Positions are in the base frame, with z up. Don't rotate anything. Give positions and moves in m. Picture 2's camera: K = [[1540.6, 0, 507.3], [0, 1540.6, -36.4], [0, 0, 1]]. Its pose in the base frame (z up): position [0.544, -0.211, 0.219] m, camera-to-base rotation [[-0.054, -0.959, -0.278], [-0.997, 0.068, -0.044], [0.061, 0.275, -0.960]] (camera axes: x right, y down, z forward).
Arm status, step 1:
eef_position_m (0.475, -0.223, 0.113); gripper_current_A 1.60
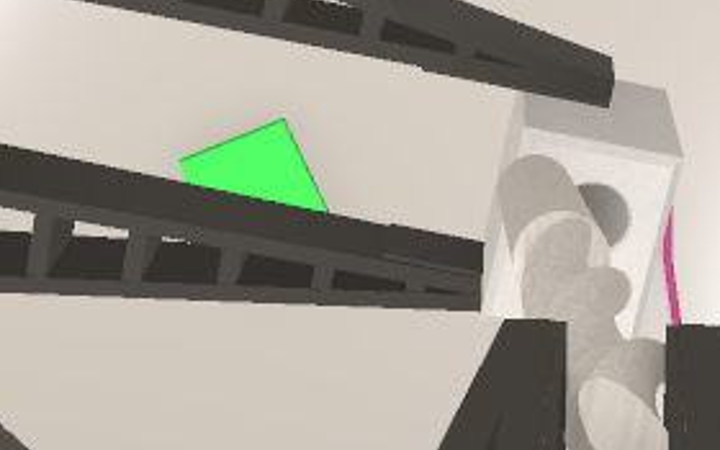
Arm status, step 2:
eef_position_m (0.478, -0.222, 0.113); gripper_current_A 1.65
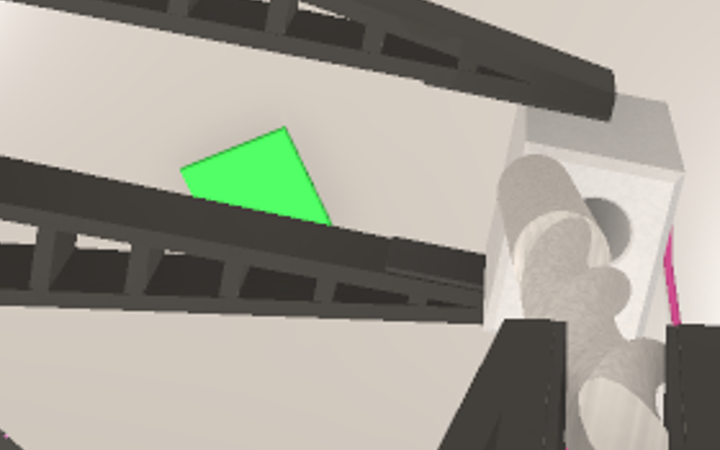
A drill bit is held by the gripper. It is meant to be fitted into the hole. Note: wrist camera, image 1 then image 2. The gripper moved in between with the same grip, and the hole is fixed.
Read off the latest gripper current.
1.65 A
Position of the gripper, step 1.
(0.475, -0.223, 0.113)
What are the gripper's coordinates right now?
(0.478, -0.222, 0.113)
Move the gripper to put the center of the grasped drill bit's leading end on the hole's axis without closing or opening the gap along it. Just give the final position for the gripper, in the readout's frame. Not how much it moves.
(0.468, -0.231, 0.114)
